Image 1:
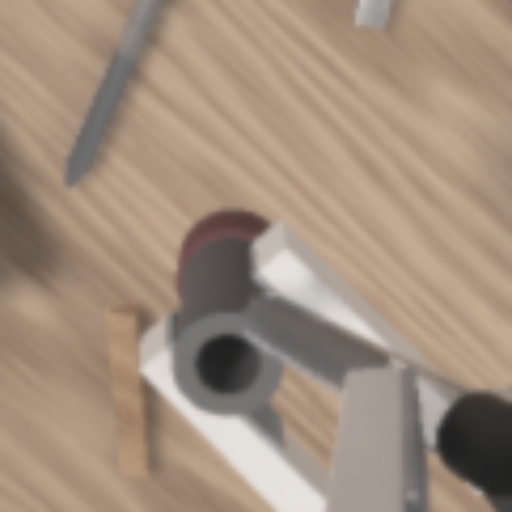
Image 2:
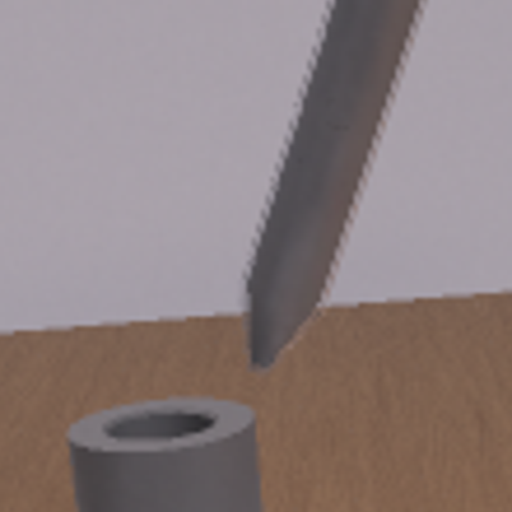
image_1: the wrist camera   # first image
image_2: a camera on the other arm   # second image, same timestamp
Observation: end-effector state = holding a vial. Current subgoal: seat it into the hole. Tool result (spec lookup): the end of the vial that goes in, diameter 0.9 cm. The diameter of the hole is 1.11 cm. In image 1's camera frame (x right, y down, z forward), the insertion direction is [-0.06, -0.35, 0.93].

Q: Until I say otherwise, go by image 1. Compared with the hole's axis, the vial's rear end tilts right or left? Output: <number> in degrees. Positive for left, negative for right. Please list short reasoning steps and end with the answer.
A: Tip at x=252, y=311
50 mm back along its center line: x=372, y=377
If it were straight, that would be at x=249, y=445
The difference has a component of 120.3 px right
At about 7.38 px/mm, that's 120.3 / 7.38 = 16.3 mm
Its rear end leans asin(16.3 / 50) = 19° that way, so its tip points left
=> -19
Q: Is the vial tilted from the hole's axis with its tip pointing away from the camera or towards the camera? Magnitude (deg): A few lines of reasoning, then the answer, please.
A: Tip at x=252, y=311
50 mm back along its center line: x=372, y=377
If it were straight, that would be at x=249, y=445
The difference has a component of 60.5 px towards the camera
At about 6.71 px/mm, that's 60.5 / 6.71 = 9.0 mm
Its rear end leans asin(9.0 / 50) = 10° that way, so its tip points away from the camera
=> 10° away
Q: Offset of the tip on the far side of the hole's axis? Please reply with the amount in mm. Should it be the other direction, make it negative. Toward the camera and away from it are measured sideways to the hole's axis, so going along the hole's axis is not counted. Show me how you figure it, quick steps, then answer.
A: Image 1: tip at x=252, y=311, hole at x=227, y=365
Image 2: tip at x=257, y=371, hole at x=160, y=423
Let g be the gap along the axis, d the offset away from image 1's camera, and s the offset to the right in image 1
s ≈ 3.8 mm
In image 1 it looks -9.2 mm out along the axis: 0.4 g + 0.92 d - 0.02 s = -9.2
In image 2 it looks 4.4 mm out along the axis: 0.96 g - 0.19 d - 0.19 s = 4.4
Solving: g = 3.1 mm, d = -11.3 mm
=> -11.3
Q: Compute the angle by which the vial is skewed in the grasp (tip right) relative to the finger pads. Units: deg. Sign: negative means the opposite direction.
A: -25
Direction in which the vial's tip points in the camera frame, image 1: [-0.39, -0.17, 0.90]
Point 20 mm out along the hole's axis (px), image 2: x=141, y=228
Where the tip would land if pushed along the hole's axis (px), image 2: x=259, y=399
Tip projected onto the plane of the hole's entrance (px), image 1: x=252, y=304
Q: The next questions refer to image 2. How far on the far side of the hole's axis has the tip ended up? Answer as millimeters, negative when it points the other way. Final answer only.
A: 5.9
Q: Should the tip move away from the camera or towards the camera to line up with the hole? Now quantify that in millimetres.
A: 5.9 mm towards
